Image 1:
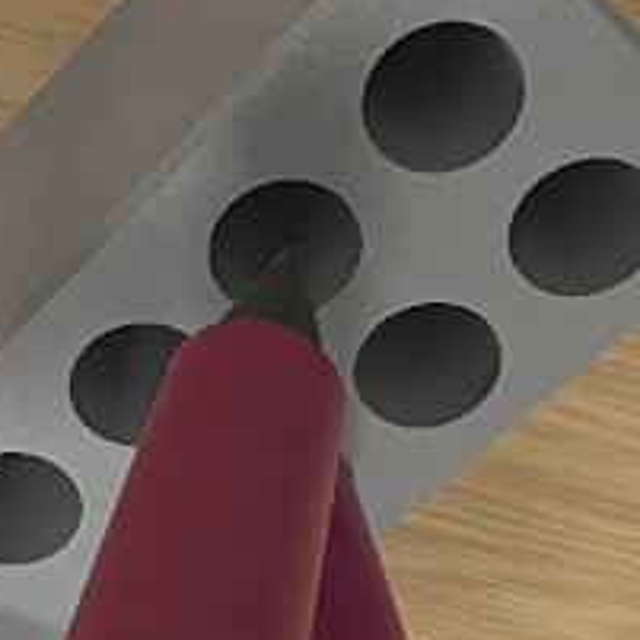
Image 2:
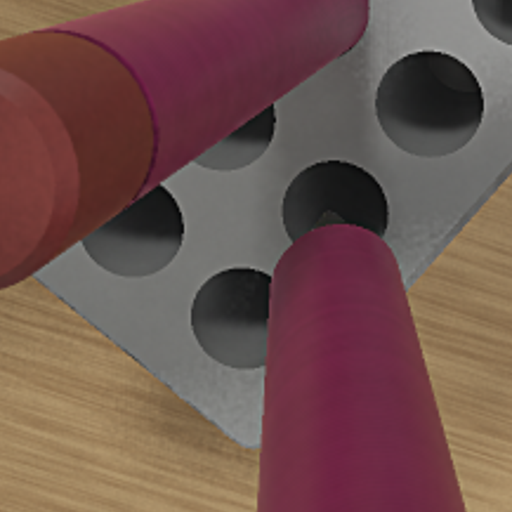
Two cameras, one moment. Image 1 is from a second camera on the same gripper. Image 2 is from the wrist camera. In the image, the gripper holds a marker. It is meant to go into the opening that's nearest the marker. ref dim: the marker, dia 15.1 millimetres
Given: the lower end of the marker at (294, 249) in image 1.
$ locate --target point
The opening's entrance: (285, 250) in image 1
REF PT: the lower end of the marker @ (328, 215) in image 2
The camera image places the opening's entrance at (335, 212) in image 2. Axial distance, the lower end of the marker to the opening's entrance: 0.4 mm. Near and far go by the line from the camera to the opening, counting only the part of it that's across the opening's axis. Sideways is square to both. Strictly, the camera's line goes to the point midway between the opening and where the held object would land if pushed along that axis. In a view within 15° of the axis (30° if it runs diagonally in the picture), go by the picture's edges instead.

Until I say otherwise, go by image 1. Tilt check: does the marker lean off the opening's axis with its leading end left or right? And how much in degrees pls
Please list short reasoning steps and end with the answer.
Leading end at (294, 249)
50 mm back along its center line: (205, 576)
If it were straight, that would be at (420, 587)
The difference has a component of 197.9 px left
At about 14.71 px/mm, that's 197.9 / 14.71 = 13.5 mm
Its back end leans asin(13.5 / 50) = 16° that way, so its leading end points right
Answer: Right, 16°
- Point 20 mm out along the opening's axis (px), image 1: (322, 354)
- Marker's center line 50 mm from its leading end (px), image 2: (345, 374)
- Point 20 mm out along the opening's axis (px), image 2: (294, 265)
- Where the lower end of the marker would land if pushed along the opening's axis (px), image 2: (329, 214)
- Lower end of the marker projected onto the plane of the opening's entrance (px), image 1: (293, 247)
